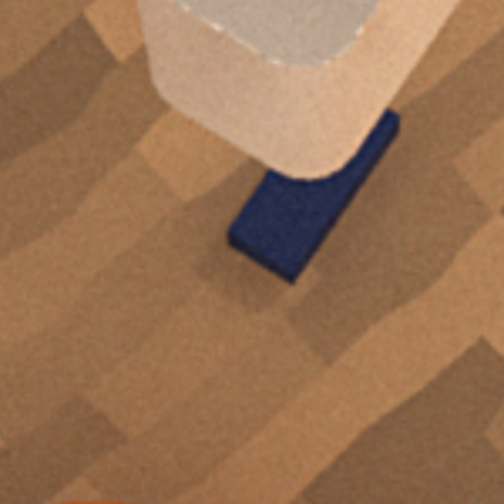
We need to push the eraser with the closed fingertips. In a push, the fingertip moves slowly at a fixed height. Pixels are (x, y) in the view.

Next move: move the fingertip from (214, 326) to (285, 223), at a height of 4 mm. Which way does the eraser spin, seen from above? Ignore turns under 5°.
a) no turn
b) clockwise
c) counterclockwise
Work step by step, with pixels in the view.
In the view, it goes mostly up.
The center of mass is at (314, 180).
The push's line passes through the center of mass.
Pushing up, through the center of mass, slides it with almost no turn.
Answer: a
